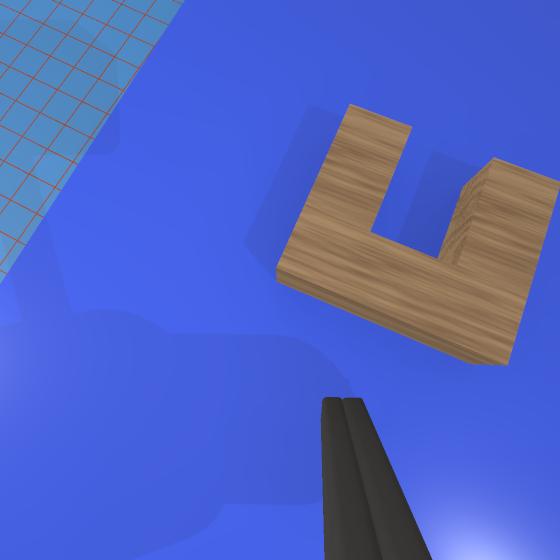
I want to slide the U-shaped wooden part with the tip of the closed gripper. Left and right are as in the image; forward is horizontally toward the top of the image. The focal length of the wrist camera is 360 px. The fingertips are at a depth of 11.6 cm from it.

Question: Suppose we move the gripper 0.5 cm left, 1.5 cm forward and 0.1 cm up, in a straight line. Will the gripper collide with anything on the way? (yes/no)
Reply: no

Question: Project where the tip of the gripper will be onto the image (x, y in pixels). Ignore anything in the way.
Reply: (324, 359)

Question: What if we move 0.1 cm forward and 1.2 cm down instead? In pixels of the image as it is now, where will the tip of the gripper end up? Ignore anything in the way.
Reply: (335, 401)

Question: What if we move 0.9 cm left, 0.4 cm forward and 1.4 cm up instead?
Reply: (316, 397)

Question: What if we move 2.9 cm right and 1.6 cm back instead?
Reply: (434, 459)

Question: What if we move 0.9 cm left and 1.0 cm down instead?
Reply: (311, 403)
